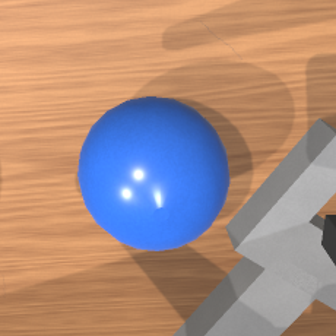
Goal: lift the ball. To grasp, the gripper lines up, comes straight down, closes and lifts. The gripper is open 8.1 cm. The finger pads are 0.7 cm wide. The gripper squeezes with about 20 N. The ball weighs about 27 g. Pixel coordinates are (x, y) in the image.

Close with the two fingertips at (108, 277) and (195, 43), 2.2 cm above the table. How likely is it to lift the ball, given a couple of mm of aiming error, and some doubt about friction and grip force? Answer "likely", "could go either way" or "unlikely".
likely
